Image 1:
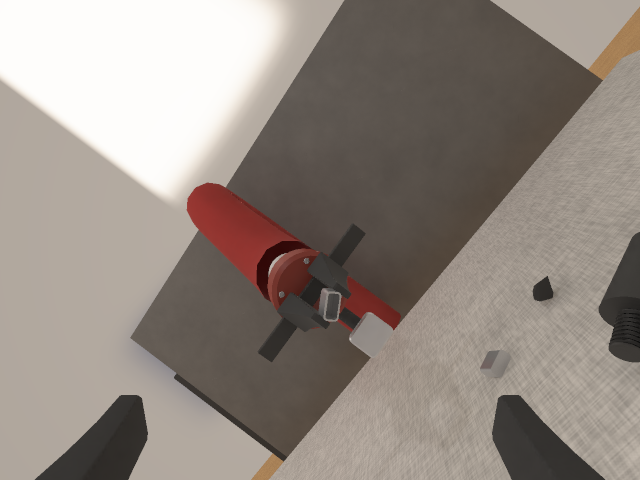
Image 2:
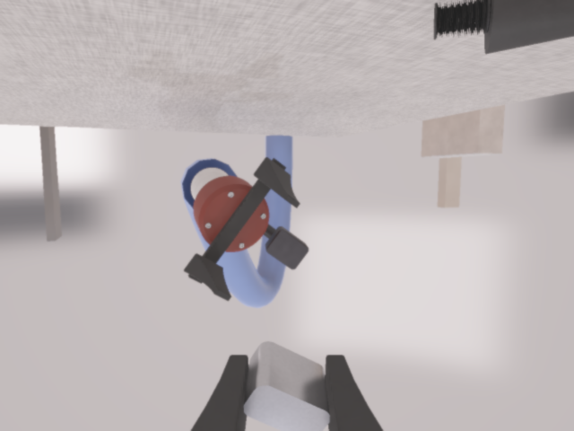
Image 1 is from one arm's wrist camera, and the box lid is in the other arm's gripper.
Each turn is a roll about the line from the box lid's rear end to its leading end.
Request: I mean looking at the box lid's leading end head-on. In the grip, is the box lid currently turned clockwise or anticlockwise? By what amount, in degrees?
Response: anticlockwise, 30°

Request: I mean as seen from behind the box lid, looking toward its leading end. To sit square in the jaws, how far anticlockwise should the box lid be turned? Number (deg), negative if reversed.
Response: +30
